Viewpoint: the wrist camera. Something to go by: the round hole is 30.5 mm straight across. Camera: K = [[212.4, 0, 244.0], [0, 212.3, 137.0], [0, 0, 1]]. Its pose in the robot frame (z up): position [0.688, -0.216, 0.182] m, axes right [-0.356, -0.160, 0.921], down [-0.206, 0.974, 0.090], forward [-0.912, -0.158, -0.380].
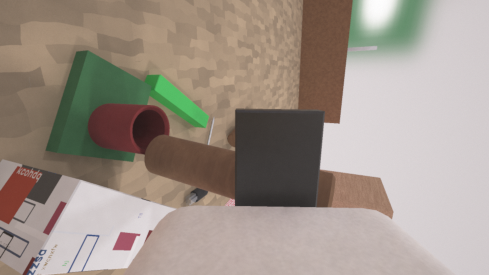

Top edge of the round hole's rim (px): (155, 110)
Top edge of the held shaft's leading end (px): (162, 136)
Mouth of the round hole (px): (152, 130)
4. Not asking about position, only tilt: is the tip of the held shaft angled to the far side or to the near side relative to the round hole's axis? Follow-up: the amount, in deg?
Near side, 2°
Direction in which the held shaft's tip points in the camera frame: [-0.92, -0.18, 0.36]
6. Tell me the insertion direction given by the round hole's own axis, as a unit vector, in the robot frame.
[0.00, 0.00, -1.00]
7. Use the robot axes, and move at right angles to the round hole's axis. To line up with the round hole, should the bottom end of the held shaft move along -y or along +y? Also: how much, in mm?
-y, 16.1 mm
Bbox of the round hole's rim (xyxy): [134, 109, 166, 150]
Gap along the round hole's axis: 3.0 mm
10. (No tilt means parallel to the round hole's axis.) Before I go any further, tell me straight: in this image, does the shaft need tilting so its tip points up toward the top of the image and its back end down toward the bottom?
No
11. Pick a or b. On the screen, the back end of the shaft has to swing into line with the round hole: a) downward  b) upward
b
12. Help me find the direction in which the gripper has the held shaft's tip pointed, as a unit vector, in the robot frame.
[0.04, -0.09, -1.00]
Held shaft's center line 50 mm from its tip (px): (215, 169)
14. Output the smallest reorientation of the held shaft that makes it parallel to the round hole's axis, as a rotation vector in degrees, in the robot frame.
[5, 2, 0]
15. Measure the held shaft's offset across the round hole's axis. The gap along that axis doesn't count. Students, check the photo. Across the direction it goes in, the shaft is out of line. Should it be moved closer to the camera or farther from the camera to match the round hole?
Closer
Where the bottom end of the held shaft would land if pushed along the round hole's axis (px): (155, 153)
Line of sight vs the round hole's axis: 44°
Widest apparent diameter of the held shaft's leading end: 35 px
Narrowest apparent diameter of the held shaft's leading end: 24 px
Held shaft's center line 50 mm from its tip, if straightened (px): (215, 162)
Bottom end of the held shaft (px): (158, 153)
